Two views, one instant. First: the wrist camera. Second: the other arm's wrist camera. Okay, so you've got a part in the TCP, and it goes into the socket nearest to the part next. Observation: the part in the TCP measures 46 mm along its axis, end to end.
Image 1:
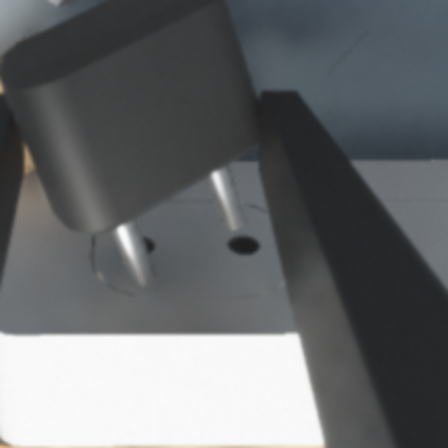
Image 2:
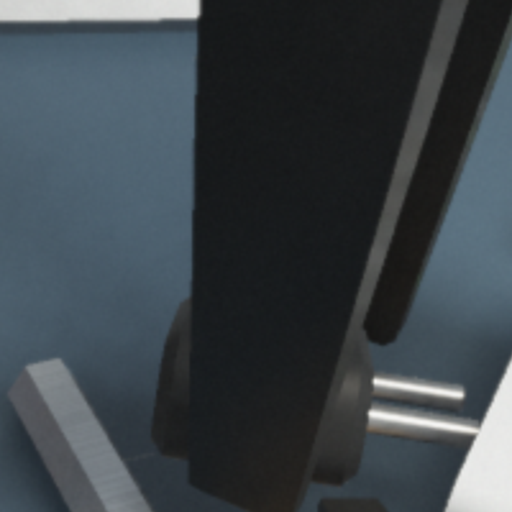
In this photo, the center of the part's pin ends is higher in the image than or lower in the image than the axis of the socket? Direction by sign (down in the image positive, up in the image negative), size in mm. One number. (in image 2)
-4
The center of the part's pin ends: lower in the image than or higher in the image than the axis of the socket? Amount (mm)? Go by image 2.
higher, 4 mm
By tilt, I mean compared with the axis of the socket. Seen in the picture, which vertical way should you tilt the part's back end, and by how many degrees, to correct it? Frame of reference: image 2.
Up, 12.2°
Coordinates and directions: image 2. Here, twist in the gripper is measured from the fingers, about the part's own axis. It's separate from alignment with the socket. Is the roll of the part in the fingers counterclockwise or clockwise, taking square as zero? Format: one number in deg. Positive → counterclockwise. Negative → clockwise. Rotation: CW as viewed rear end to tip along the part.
26.6
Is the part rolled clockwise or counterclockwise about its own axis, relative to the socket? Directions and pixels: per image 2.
counterclockwise
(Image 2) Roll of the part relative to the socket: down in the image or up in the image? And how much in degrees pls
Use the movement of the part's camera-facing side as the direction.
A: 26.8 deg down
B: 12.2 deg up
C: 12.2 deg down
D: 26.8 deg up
D
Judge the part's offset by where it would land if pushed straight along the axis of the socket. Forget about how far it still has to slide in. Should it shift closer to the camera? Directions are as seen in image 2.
No
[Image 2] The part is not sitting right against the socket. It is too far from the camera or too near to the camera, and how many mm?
Too near to the camera, by 5 mm.
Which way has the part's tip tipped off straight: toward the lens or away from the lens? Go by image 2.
Away from the lens, by 12.6°.
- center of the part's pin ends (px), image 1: (191, 252)
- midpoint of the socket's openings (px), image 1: (191, 245)
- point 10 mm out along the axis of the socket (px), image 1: (191, 197)
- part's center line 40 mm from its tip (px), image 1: (118, 49)
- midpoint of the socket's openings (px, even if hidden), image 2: (481, 452)
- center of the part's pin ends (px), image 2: (470, 416)
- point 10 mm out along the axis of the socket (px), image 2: (417, 427)
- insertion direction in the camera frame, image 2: [0.87, 0.35, -0.35]
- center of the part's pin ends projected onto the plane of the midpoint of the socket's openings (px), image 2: (491, 424)
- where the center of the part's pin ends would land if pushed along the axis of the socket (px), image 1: (191, 267)
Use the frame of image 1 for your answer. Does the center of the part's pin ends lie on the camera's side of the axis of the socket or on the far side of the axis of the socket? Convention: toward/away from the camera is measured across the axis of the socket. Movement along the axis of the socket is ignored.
camera's side
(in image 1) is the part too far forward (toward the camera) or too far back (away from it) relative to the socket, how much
too far forward, 6 mm
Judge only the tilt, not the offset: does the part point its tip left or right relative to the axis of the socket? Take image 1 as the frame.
right
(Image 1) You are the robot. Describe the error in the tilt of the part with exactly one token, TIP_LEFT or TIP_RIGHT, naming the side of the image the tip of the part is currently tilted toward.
TIP_RIGHT
